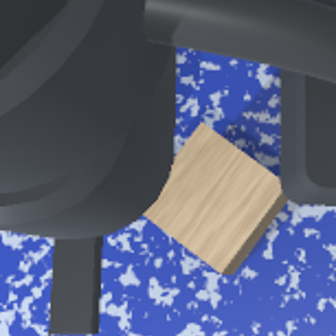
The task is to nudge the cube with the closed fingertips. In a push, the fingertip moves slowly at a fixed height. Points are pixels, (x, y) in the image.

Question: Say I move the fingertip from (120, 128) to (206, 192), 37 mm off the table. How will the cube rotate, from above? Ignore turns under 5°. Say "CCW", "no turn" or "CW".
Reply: no turn
